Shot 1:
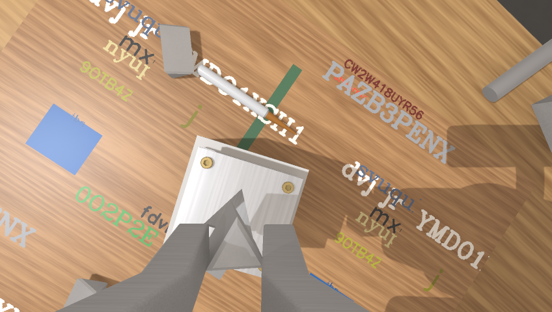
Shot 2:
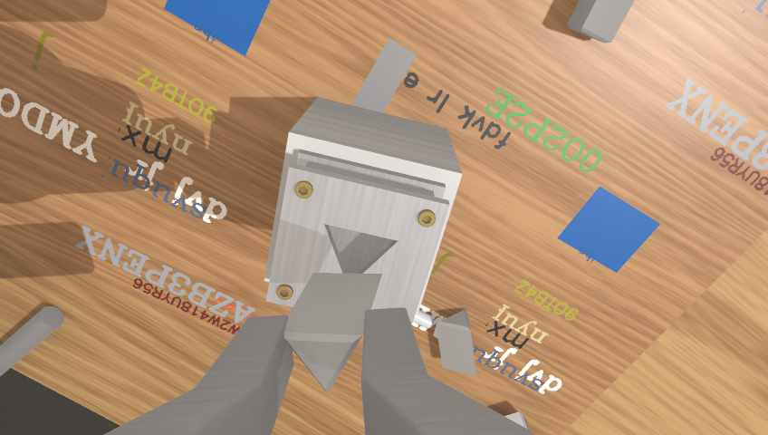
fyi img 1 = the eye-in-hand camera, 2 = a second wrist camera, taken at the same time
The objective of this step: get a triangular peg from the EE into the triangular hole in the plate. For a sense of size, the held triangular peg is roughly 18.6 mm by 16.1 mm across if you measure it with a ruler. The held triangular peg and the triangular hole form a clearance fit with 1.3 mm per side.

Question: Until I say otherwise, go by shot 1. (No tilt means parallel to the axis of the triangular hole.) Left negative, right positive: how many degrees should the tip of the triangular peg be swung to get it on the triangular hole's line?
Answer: 7°
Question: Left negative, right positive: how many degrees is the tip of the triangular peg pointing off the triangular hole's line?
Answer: -7°
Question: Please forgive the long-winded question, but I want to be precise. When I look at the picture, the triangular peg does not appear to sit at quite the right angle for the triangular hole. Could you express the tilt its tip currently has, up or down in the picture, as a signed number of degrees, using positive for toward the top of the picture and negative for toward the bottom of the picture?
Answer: +2°
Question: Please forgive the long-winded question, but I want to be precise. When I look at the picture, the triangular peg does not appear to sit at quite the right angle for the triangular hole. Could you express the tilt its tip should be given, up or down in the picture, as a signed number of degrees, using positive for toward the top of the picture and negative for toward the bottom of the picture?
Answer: -2°
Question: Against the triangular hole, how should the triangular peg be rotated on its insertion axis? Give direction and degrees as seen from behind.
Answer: Clockwise 17°
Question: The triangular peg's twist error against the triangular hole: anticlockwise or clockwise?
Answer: The twist error is anticlockwise.
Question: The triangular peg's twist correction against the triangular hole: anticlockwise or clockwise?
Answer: The twist correction is clockwise.
